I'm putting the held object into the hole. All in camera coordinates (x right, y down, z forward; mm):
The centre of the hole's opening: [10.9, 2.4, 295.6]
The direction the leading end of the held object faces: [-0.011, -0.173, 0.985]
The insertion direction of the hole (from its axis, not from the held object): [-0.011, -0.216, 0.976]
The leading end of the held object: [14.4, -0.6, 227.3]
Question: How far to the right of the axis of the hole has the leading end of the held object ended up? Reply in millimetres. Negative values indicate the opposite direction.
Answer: 2.8
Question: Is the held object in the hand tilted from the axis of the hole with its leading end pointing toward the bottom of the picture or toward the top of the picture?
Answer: Down
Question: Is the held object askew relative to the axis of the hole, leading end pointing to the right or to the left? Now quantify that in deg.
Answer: 0 degrees
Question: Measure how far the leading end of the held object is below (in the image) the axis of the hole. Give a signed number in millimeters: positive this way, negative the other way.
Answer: -17.7
